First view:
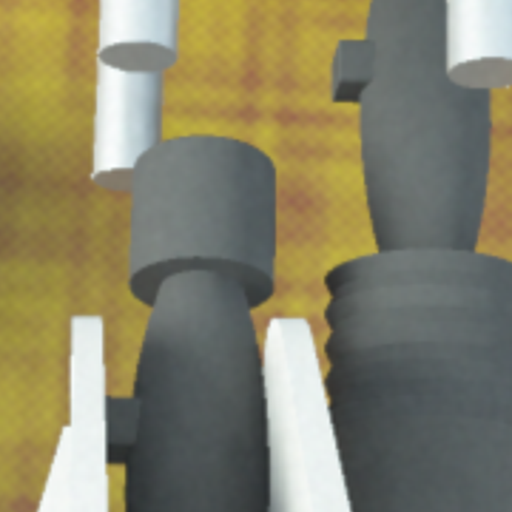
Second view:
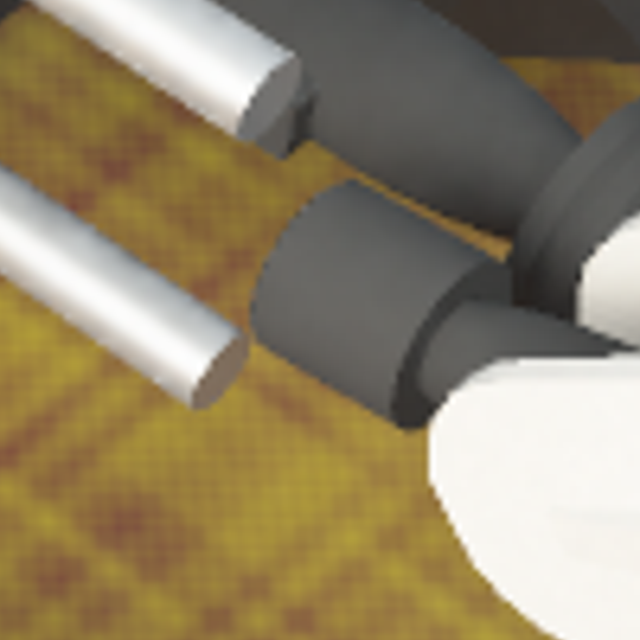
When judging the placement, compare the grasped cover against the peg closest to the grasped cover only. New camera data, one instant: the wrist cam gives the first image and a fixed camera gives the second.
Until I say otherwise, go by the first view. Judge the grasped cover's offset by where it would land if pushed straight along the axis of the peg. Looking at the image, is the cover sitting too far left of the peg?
No
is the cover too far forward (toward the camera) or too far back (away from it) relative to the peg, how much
too far forward, 5.4 mm
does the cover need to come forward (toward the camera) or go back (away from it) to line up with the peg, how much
back, 5.4 mm
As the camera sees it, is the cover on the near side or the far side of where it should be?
the near side
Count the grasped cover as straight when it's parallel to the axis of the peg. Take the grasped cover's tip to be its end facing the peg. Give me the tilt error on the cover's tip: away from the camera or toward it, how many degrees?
Away from the camera, 7°
